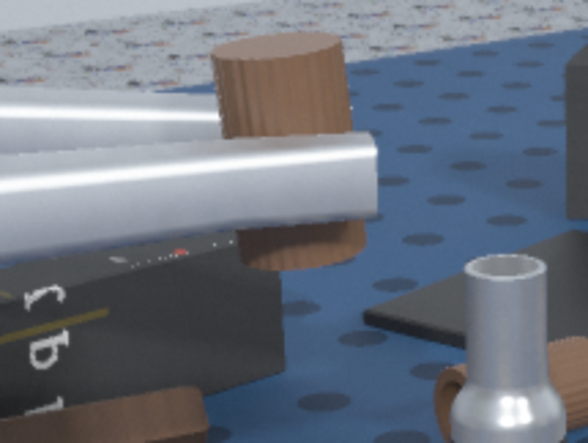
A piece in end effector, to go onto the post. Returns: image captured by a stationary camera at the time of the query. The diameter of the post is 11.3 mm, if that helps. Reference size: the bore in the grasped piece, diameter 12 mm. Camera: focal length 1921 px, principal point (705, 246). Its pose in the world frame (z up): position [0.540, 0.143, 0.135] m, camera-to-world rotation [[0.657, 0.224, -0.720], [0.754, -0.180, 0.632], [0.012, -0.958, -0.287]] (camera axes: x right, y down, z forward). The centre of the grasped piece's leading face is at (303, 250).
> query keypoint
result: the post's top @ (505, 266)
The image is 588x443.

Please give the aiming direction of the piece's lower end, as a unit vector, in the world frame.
[0.03, 0.07, -1.00]
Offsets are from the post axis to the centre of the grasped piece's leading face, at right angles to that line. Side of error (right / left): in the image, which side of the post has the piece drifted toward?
Left
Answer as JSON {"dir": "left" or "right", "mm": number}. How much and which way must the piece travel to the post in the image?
{"dir": "right", "mm": 26.9}
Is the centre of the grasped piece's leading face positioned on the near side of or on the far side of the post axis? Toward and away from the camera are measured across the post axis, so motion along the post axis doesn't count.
near side
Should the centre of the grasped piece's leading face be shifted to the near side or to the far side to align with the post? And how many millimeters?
4.9 mm to the far side
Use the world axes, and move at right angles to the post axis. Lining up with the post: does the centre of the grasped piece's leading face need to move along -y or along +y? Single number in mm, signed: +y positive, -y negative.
25.4
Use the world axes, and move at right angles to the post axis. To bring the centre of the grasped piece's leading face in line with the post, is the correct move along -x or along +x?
+x
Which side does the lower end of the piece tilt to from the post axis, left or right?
right
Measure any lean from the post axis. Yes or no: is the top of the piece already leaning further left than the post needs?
yes
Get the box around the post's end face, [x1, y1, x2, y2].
[464, 254, 546, 278]
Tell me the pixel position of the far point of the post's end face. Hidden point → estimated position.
(503, 254)
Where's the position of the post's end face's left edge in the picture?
(464, 267)
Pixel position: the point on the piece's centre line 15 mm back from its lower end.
(289, 141)
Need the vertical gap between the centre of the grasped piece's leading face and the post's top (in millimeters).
4.7
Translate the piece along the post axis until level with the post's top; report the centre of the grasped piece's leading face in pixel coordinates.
(305, 284)
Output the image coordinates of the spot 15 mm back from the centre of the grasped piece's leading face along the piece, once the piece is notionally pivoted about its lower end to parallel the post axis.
(298, 140)
